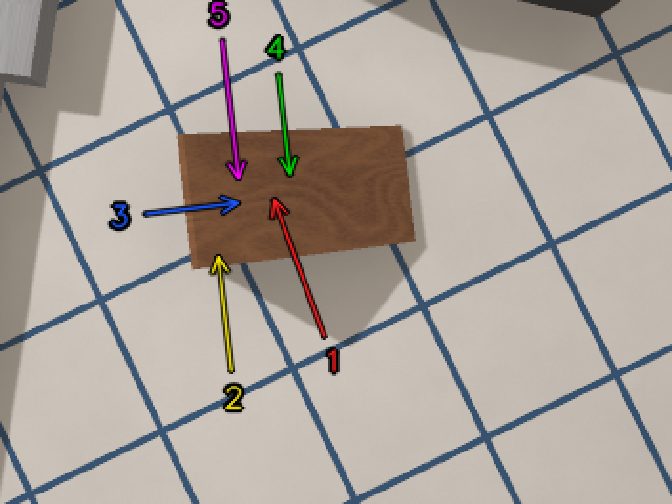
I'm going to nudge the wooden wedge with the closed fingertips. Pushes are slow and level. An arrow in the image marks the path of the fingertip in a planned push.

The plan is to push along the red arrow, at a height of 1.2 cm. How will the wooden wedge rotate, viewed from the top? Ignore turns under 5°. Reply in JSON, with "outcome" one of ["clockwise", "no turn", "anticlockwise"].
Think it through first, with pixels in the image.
The push goes from (324, 336) to (274, 200).
In the image, it goes mostly up.
The center of mass is at (273, 197).
The push's line passes through the center of mass.
Pushing up, through the center of mass, slides it with almost no turn.
Answer: {"outcome": "no turn"}
